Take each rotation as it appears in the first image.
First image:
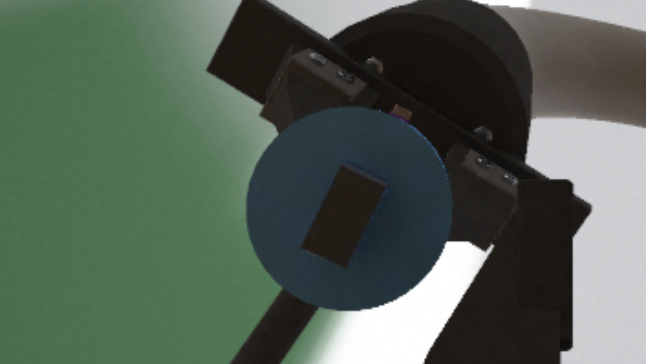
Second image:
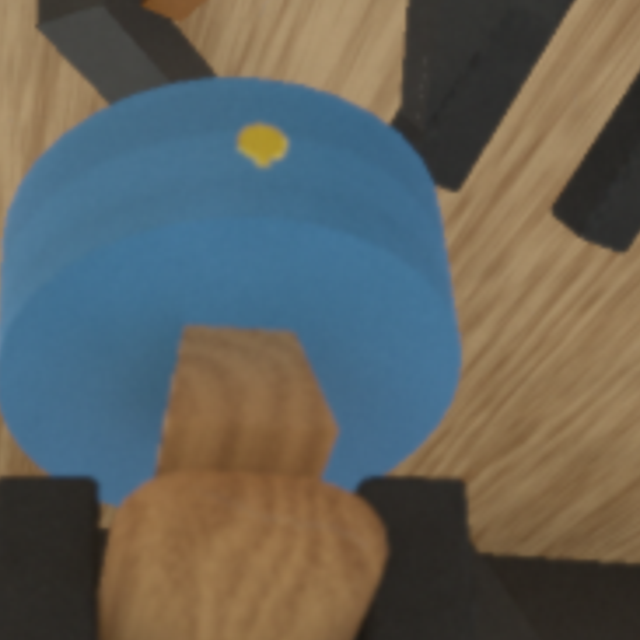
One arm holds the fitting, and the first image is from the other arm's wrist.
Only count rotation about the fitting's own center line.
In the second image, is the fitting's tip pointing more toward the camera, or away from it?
away
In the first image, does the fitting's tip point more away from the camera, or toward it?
toward
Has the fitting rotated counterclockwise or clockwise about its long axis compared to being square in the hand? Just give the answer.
counterclockwise
